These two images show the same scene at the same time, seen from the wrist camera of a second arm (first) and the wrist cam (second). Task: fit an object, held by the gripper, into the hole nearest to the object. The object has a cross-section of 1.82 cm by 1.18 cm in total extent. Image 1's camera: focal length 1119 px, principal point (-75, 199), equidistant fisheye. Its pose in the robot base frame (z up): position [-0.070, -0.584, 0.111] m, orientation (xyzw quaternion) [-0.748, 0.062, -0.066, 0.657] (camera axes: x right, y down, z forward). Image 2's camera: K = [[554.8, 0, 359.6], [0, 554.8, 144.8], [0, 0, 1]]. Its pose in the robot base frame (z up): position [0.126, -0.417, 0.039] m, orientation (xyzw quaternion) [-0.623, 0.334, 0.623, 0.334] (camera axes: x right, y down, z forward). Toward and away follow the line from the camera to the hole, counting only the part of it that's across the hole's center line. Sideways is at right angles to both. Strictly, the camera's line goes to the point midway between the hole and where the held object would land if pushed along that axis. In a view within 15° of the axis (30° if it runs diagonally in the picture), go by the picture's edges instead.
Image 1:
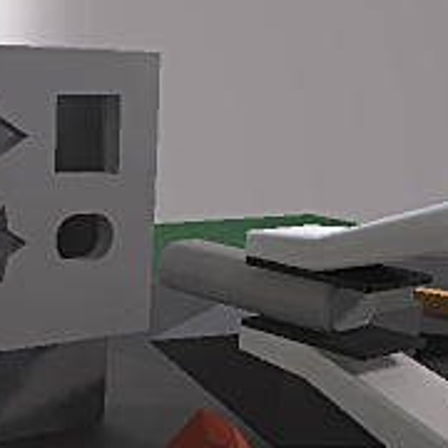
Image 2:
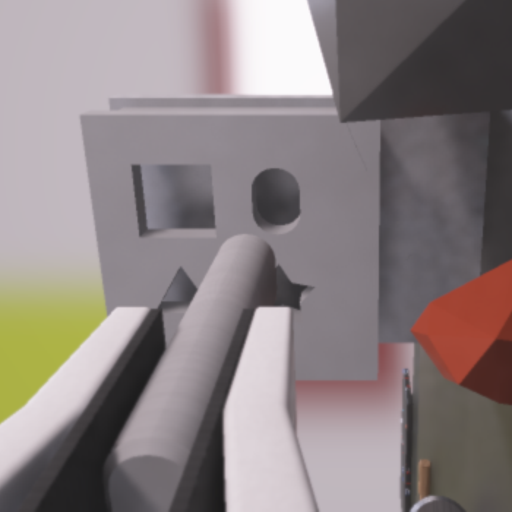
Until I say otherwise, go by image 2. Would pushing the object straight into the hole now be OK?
Yes. It's lined up and straight, so push it straight in.
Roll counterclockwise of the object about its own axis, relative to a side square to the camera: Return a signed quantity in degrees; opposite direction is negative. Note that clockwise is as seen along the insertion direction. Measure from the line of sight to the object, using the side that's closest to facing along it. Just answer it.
22
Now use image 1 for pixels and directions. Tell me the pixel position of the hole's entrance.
(84, 238)
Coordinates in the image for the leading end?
(181, 263)
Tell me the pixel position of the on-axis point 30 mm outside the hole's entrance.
(155, 255)
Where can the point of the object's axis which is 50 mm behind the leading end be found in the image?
(334, 301)
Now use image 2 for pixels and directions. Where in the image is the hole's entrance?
(275, 201)
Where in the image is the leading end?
(248, 271)
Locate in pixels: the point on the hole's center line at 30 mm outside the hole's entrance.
(256, 250)
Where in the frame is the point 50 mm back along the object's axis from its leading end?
(169, 472)
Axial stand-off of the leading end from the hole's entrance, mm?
40.2 mm
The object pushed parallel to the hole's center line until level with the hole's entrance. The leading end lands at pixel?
(276, 201)
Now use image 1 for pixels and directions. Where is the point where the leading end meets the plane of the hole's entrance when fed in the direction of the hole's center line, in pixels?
(84, 238)
